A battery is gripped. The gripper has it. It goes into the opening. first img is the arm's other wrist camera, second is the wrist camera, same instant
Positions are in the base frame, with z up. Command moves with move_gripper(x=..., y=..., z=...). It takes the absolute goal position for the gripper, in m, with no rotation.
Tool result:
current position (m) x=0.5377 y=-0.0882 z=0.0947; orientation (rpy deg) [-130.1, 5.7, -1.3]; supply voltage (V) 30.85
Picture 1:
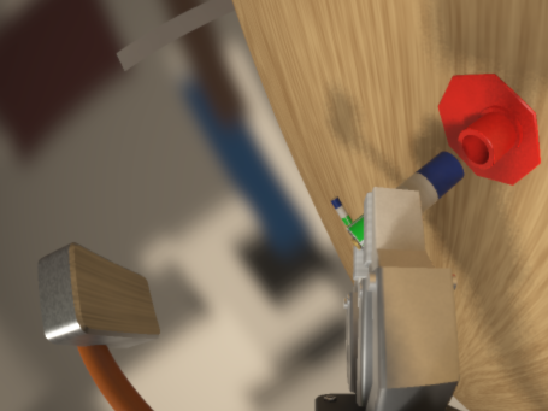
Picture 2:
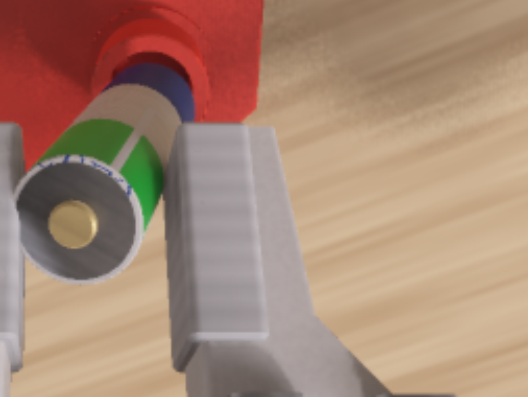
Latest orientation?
[-130.1, 5.7, -1.3]

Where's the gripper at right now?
x=0.5377 y=-0.0882 z=0.0947
